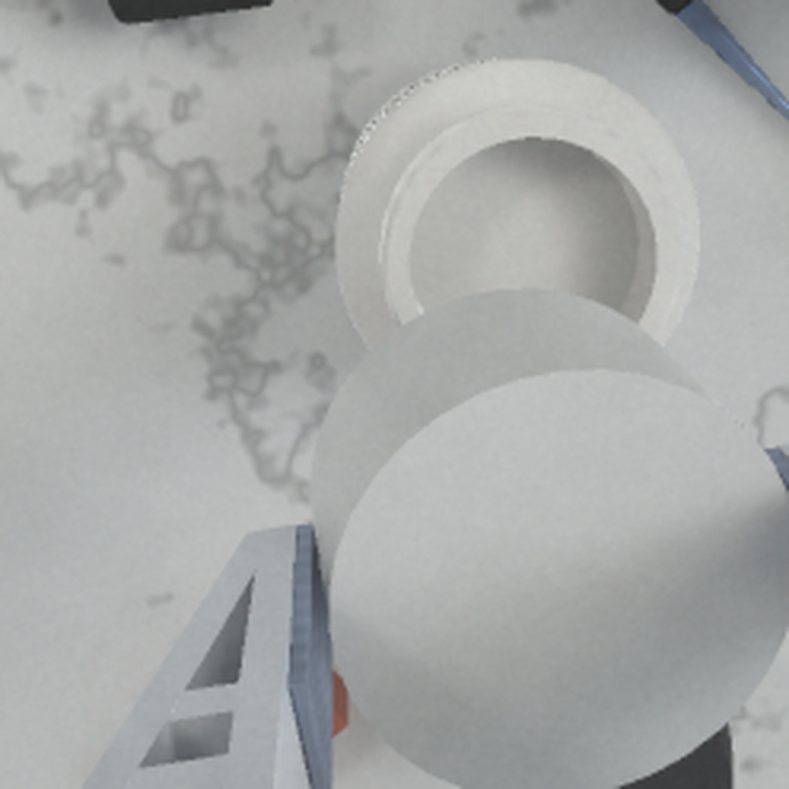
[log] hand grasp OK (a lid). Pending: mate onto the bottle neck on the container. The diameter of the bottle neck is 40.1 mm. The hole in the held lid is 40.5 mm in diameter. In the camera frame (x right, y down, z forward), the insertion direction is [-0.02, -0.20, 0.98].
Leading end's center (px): (509, 479)
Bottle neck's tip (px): (533, 262)
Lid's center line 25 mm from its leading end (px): (569, 596)
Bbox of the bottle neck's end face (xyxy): [388, 115, 678, 403]
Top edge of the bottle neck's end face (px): (536, 115)
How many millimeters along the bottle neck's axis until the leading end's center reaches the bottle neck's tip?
Can't tell exactly when looking along the axis: roughly 29 to 47 mm. A look from the side would help.
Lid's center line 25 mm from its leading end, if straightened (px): (541, 568)
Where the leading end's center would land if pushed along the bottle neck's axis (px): (481, 398)
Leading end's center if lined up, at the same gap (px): (575, 311)
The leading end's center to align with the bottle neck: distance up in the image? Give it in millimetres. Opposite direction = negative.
18
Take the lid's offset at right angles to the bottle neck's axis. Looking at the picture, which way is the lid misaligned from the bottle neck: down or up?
Down
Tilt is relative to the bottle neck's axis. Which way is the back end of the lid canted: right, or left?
It's canted right.
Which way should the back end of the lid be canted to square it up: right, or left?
It should be canted left.
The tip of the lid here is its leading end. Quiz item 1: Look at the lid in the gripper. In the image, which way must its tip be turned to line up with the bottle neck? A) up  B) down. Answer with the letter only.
B
